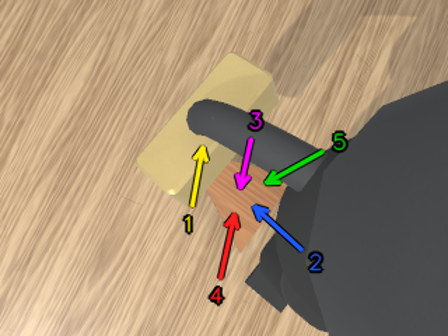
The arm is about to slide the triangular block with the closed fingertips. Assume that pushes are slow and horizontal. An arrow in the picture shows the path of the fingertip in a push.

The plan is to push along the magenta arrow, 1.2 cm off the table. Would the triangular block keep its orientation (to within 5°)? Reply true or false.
true

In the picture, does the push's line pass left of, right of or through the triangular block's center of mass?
Through it

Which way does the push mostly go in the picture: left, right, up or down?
down

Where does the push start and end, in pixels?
From (251, 139) to (240, 187)
